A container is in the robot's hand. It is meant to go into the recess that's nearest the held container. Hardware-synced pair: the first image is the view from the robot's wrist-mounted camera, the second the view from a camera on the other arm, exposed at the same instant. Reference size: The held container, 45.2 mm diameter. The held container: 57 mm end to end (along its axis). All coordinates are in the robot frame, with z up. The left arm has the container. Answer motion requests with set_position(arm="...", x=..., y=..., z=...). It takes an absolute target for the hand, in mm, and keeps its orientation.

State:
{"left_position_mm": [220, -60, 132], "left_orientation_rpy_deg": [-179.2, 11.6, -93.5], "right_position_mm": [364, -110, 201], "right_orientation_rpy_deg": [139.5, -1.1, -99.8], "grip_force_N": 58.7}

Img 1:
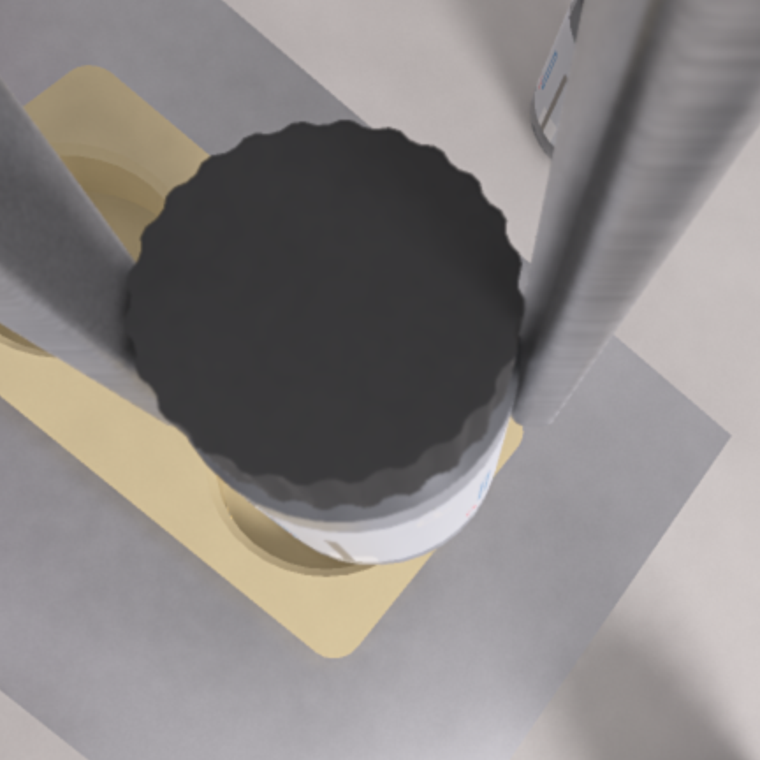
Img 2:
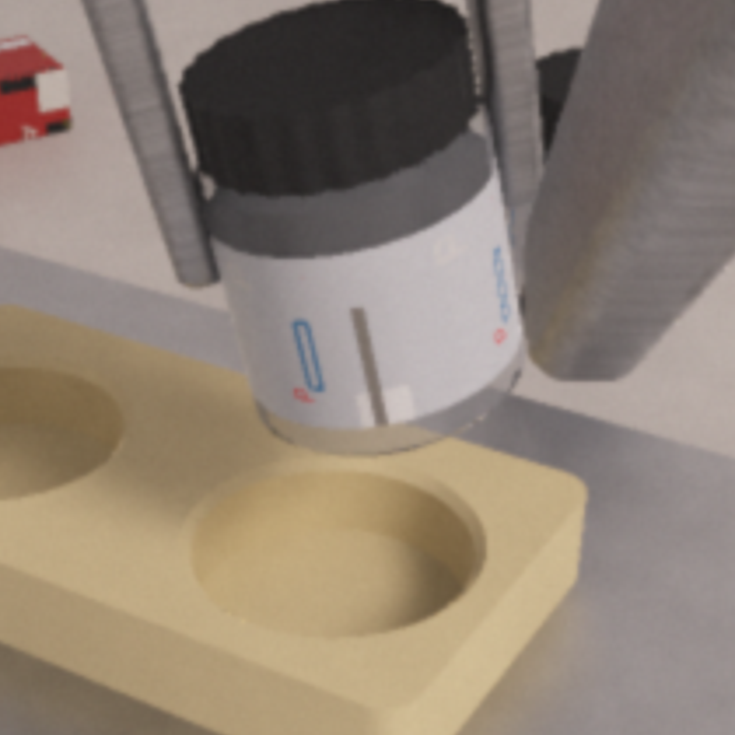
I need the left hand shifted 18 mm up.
set_position(arm="left", x=220, y=-60, z=150)
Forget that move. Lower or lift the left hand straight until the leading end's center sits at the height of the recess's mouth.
set_position(arm="left", x=220, y=-60, z=96)
